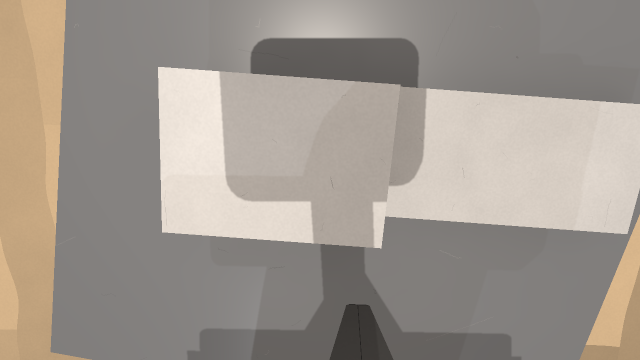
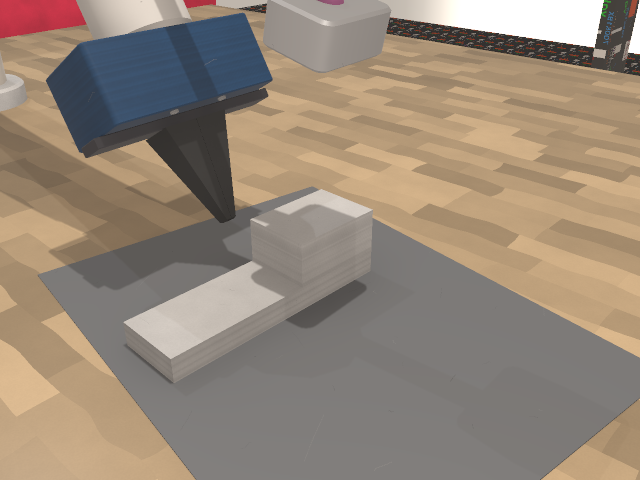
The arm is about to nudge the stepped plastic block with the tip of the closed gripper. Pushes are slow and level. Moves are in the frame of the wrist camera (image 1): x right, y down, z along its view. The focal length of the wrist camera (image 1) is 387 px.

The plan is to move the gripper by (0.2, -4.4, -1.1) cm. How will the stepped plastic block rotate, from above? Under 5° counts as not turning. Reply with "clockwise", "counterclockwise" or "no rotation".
no rotation

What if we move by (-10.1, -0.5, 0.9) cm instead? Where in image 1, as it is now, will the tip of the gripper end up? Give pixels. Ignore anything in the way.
(43, 284)

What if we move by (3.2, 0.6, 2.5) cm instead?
(438, 302)

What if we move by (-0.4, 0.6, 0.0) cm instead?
(342, 328)

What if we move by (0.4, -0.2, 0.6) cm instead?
(366, 297)

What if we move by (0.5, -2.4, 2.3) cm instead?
(364, 221)

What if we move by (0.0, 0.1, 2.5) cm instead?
(350, 287)
